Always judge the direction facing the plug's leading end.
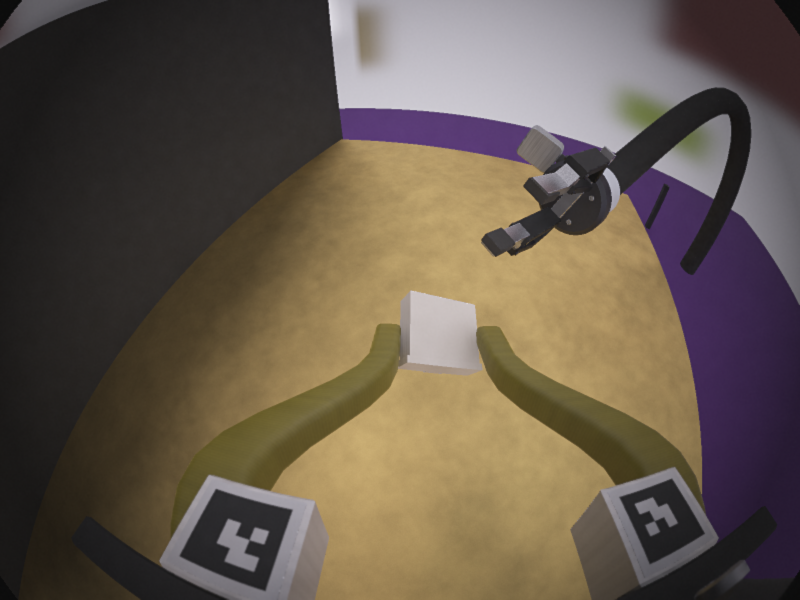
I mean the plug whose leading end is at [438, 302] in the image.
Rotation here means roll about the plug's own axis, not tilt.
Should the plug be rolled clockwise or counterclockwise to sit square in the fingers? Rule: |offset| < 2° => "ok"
clockwise
